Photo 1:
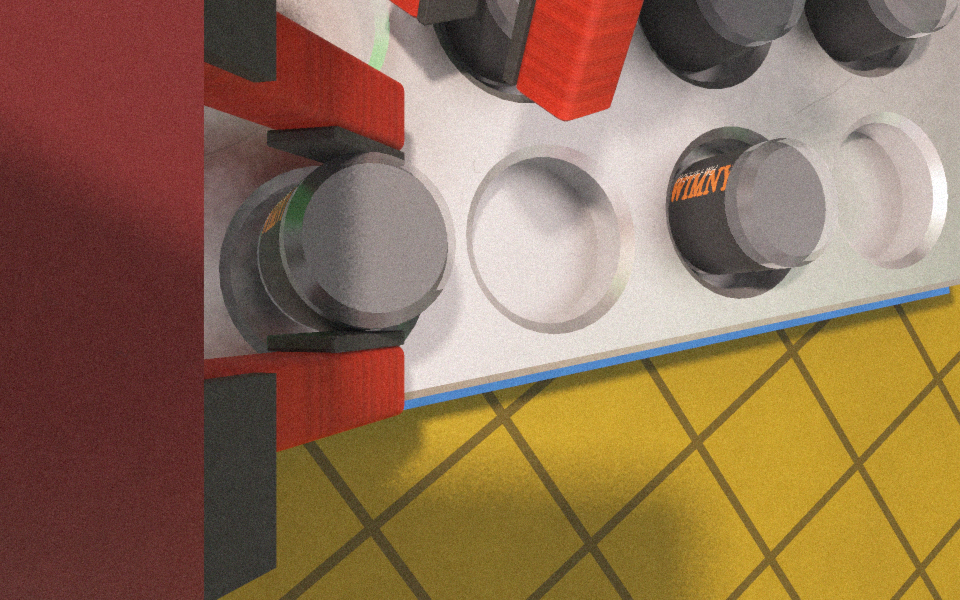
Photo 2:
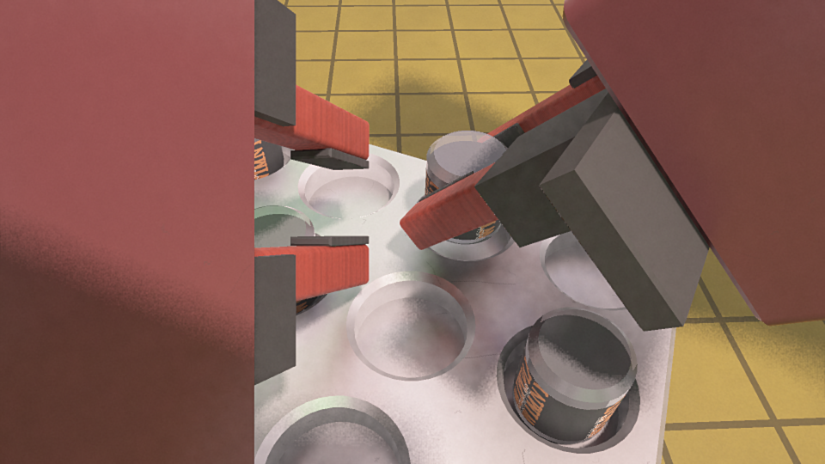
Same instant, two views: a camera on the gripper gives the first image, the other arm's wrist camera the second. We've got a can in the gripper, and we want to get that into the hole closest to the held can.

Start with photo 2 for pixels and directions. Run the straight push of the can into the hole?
Yes. It's lined up and straight, so push it straight in.
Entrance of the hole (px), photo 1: (328, 271)
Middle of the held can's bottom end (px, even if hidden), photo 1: (331, 258)
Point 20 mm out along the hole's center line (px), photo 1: (361, 262)
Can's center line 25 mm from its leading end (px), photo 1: (372, 239)
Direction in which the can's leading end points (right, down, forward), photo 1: [-0.38, 0.06, 0.92]
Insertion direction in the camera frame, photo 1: [-0.39, 0.04, 0.92]
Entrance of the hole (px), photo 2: (465, 219)
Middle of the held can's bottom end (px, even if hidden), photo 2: (462, 219)
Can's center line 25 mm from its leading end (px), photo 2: (469, 158)
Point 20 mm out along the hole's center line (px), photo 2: (470, 172)
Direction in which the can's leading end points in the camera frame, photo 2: [-0.01, 0.66, 0.75]
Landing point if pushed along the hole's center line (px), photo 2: (461, 223)
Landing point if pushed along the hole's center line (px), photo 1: (328, 259)
